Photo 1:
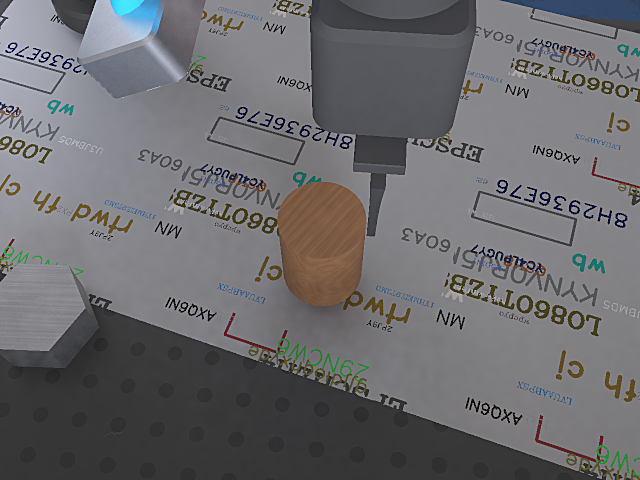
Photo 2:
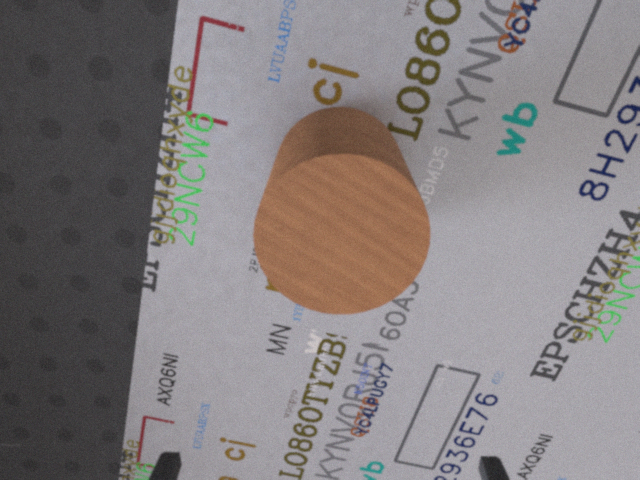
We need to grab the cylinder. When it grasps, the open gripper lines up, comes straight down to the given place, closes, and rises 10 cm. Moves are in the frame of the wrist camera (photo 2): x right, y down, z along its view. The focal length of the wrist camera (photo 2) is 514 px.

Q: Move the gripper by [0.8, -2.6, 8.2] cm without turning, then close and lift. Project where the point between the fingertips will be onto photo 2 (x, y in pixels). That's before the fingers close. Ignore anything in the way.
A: [347, 296]

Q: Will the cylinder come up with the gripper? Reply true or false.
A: false
